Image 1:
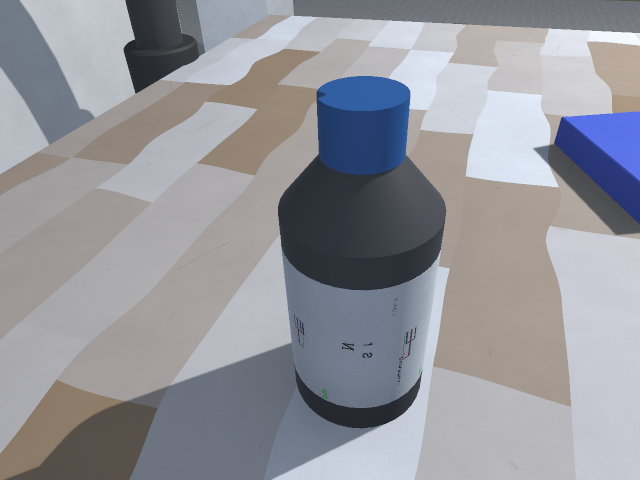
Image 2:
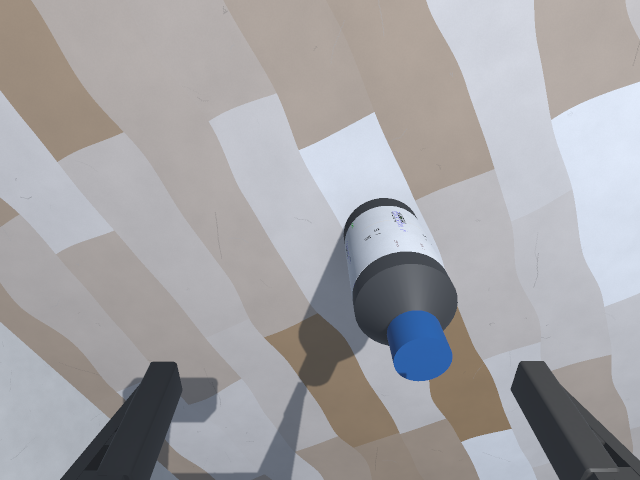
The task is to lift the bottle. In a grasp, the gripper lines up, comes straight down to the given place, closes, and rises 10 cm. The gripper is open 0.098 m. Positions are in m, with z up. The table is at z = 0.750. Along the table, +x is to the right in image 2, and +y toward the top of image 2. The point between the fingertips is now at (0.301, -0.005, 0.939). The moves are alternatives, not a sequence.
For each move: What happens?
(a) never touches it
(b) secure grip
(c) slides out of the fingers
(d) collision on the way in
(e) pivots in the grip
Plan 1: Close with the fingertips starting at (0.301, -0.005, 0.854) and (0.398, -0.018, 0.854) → a
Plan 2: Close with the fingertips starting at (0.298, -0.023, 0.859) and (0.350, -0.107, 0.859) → c
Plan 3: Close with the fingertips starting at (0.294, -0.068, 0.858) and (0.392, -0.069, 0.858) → c
